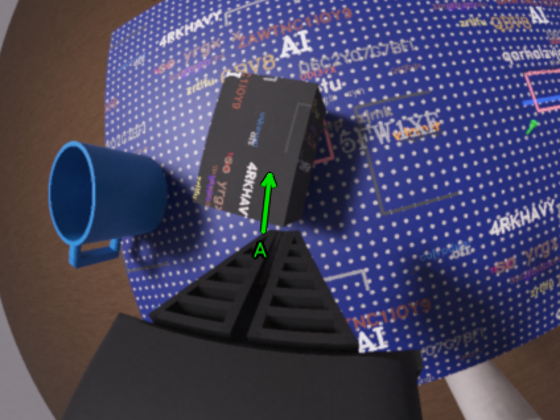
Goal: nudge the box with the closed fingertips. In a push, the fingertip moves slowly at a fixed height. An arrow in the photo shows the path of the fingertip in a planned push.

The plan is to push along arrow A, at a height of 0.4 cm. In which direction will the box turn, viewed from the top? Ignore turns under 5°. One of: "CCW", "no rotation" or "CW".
no rotation
